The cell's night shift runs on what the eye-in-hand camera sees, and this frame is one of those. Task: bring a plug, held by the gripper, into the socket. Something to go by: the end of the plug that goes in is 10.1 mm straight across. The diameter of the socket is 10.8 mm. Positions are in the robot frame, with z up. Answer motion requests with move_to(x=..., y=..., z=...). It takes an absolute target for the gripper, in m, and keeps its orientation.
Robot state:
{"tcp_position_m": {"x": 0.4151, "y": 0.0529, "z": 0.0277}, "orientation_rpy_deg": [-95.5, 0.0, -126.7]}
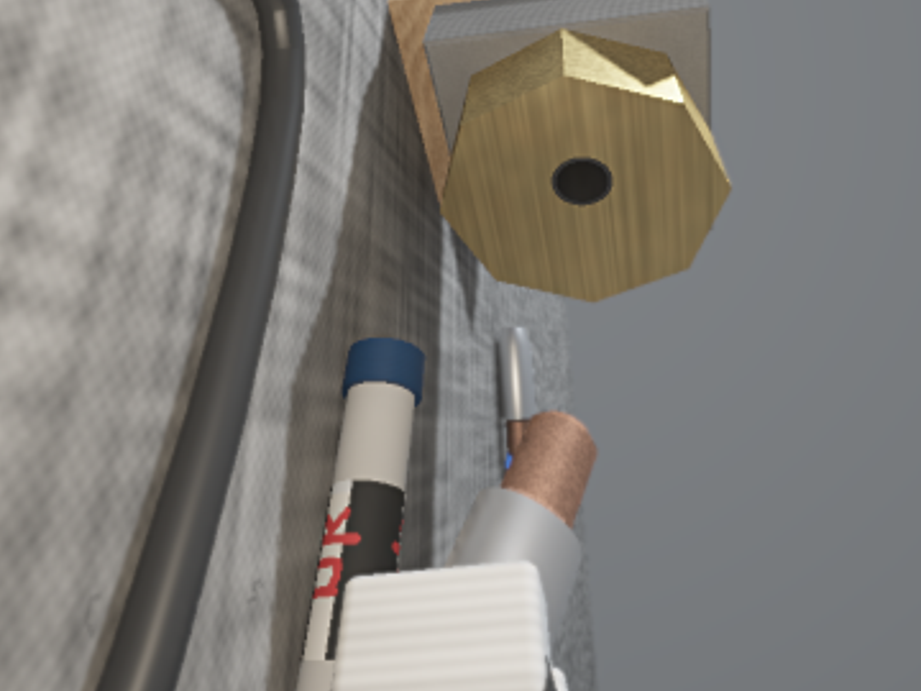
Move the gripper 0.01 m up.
move_to(x=0.4151, y=0.0529, z=0.0377)
